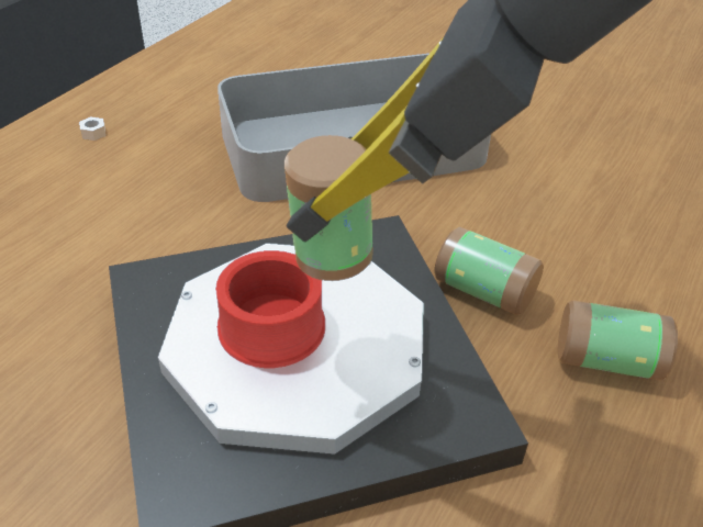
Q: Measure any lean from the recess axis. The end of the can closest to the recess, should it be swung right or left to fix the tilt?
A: It should be swung left.

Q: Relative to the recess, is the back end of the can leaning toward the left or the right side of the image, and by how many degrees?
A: Toward the left side, 4 degrees

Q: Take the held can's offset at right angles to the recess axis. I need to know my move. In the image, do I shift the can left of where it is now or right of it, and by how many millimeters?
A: Left of it, 35 mm

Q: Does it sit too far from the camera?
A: No.

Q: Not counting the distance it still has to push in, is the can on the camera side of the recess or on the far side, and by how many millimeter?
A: On the camera side, 16 mm.

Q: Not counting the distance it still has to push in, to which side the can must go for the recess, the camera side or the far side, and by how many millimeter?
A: To the far side, 16 mm.
